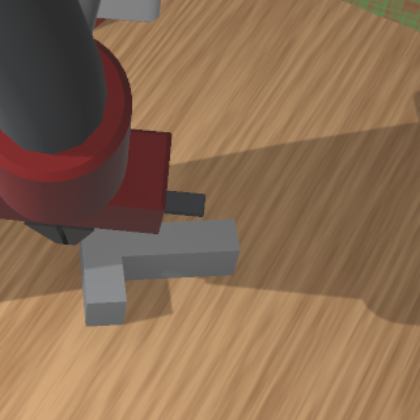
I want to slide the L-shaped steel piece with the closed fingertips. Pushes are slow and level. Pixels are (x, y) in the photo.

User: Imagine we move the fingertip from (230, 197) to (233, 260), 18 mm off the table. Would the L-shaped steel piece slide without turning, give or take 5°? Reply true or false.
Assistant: false
